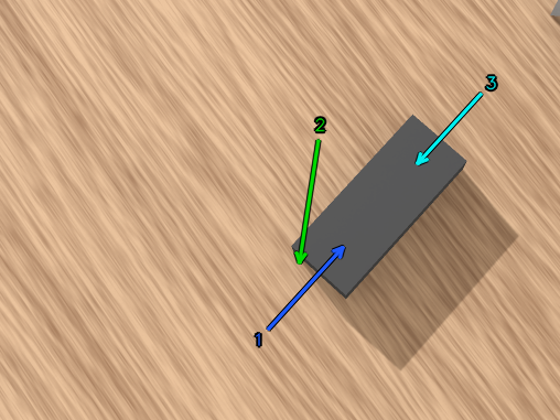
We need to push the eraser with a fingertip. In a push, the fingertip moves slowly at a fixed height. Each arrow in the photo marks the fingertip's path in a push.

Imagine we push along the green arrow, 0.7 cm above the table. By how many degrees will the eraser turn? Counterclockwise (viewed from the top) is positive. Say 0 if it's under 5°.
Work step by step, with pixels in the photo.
The push goes from (318, 140) to (299, 262).
In the photo, it goes mostly down.
The center of mass is at (379, 206).
The push's line passes left of the center of mass.
Pushing down, left of the center of mass, turns it counterclockwise.
Answer: 17
